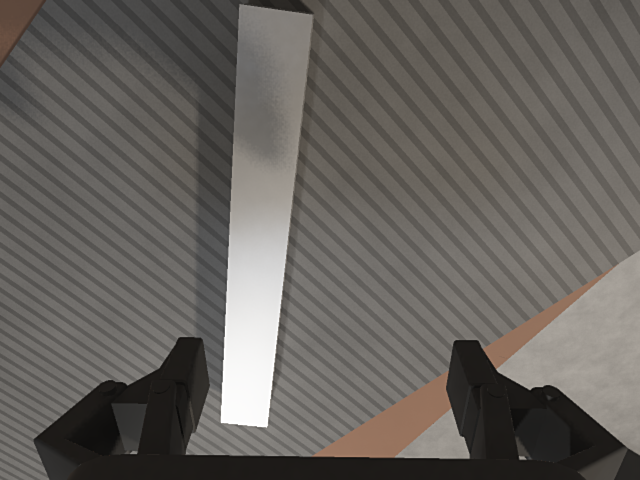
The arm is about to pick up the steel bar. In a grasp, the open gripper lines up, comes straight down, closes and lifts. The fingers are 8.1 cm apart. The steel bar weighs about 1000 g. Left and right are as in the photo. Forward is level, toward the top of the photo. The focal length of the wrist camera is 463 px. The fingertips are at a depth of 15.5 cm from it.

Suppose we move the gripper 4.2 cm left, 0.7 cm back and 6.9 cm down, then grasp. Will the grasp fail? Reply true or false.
true

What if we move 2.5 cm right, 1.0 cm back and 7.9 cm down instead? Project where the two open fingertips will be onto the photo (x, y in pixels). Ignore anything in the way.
[297, 267] and [460, 268]

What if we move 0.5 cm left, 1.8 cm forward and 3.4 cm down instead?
[209, 263] and [421, 264]

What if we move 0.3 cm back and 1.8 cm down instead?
[218, 335] and [437, 337]

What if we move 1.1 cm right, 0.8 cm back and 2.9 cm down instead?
[254, 328] and [457, 330]

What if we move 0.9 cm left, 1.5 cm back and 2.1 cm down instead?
[200, 355] and [408, 357]

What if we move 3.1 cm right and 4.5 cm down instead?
[304, 289] and [498, 291]

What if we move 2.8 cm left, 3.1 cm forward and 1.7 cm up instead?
[78, 317] and [374, 320]
